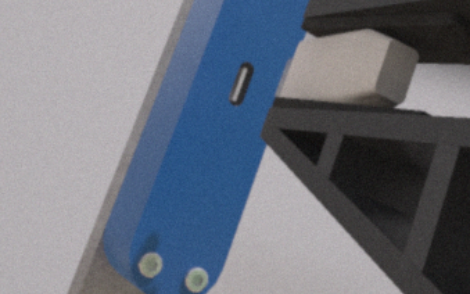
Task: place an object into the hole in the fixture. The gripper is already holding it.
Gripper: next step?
It's lined up and straight, so push it straight in.

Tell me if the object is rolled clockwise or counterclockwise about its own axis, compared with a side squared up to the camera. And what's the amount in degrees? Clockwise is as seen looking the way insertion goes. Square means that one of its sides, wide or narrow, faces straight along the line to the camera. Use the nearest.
Clockwise, 27 degrees
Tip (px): (287, 80)
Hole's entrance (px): (241, 83)
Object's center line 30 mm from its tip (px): (386, 72)
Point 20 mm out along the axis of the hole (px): (287, 80)
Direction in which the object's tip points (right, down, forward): [-0.42, 0.08, 0.91]
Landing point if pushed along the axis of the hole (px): (241, 83)
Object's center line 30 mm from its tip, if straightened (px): (386, 72)
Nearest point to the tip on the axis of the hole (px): (287, 80)
